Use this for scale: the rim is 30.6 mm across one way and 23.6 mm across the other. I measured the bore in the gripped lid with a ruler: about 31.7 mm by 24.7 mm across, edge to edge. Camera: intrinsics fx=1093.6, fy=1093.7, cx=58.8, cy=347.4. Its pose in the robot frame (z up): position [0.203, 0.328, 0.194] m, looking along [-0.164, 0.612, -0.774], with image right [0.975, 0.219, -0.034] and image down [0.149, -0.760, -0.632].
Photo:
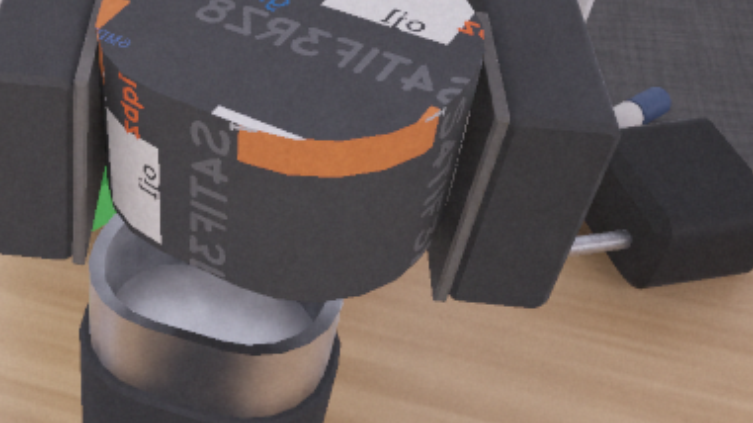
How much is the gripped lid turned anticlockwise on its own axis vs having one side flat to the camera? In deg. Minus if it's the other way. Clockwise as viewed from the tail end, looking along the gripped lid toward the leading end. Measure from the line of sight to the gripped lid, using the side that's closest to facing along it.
-28

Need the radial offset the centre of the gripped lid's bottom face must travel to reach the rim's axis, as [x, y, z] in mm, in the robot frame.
[-5.0, 0.8, 0.0]

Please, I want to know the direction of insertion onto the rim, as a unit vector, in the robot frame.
[0.00, 0.00, -1.00]

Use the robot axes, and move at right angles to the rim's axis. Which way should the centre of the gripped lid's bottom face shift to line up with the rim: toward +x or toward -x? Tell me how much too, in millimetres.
-x, 5.0 mm

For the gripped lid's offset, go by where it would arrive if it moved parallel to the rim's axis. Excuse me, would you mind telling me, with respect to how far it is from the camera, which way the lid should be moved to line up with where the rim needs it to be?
Farther from the camera

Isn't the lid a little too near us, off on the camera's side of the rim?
Yes

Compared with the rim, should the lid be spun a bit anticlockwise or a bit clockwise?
anticlockwise

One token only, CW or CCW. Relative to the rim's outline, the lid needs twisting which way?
CCW

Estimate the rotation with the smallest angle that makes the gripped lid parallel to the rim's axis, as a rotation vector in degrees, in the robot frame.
[-1, 3, 0]

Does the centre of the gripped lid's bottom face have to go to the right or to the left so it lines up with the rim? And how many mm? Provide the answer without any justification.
left, 5.0 mm

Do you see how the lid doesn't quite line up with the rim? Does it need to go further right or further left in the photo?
It needs to go further left.

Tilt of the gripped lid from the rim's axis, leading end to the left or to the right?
right

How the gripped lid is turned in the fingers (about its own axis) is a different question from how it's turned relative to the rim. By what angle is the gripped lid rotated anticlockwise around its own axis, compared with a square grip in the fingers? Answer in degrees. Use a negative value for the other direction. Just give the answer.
-29
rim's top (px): (216, 268)
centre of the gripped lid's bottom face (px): (271, 188)
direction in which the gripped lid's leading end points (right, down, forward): [0.09, 0.63, 0.77]
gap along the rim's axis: 14.6 mm
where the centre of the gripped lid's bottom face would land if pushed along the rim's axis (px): (257, 279)
